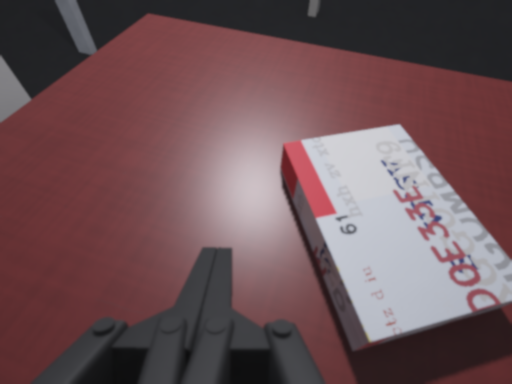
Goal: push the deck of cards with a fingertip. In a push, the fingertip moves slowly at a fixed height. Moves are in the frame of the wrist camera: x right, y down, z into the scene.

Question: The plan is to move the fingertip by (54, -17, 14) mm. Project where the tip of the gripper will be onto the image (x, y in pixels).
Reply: (345, 224)

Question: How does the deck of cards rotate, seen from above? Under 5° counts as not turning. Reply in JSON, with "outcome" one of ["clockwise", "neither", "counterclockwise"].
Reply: {"outcome": "neither"}

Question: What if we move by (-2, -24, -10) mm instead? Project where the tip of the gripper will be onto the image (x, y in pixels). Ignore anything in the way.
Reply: (207, 212)

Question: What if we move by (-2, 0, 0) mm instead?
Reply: (212, 272)
